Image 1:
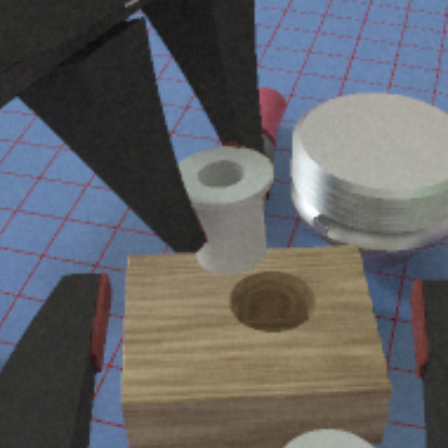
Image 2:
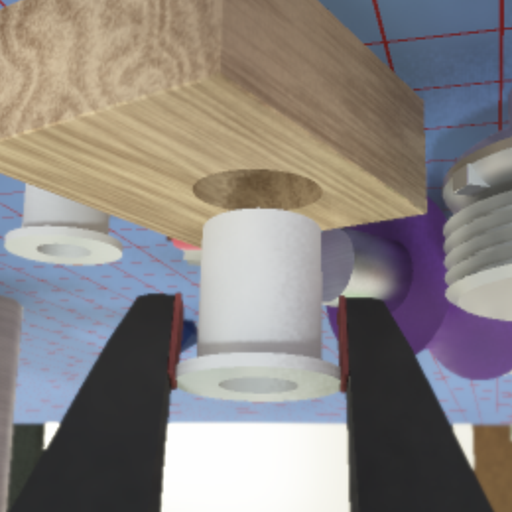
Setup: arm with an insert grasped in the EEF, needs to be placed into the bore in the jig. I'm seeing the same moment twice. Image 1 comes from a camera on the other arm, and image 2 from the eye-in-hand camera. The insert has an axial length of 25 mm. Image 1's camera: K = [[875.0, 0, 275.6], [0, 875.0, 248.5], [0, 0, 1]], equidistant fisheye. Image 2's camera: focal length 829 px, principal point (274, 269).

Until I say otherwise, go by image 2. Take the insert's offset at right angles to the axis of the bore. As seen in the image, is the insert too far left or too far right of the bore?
Too far right
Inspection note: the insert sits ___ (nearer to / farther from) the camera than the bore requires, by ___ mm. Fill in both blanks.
Nearer to, 13.5 mm
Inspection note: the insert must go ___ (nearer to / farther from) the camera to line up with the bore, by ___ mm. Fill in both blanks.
Farther from, 13.5 mm
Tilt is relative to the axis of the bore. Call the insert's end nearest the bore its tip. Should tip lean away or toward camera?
toward
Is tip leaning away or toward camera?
away
